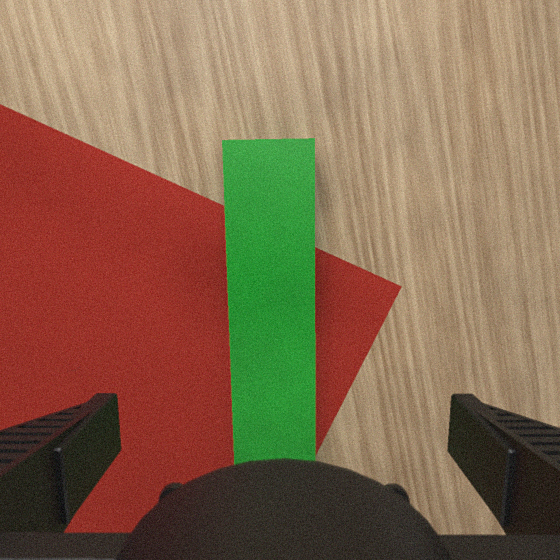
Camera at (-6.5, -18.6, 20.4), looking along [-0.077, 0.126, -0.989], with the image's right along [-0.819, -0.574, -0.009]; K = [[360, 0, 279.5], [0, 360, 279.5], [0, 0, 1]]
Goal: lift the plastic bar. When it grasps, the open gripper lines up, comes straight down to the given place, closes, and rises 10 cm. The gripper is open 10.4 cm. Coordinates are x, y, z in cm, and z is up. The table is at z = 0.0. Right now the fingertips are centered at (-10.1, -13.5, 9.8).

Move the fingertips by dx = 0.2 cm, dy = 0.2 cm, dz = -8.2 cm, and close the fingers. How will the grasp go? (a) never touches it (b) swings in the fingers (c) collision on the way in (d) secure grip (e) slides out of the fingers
d

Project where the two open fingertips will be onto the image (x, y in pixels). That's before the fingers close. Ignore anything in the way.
(181, 341) and (373, 341)

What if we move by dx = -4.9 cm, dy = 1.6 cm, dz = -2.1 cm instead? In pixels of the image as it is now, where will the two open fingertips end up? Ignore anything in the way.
(231, 491) and (497, 492)

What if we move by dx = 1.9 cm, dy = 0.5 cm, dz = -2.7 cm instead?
(102, 367) and (369, 368)

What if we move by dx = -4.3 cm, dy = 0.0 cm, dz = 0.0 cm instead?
(233, 493) and (553, 494)

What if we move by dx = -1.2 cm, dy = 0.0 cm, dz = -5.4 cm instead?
(193, 374) and (416, 374)

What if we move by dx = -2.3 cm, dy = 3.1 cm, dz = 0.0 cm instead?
(130, 530) and (443, 532)

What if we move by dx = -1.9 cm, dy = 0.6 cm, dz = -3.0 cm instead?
(185, 418) and (442, 418)

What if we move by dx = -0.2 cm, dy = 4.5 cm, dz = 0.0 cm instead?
(54, 526) and (366, 527)

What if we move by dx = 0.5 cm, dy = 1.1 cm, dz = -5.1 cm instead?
(149, 374) and (375, 375)
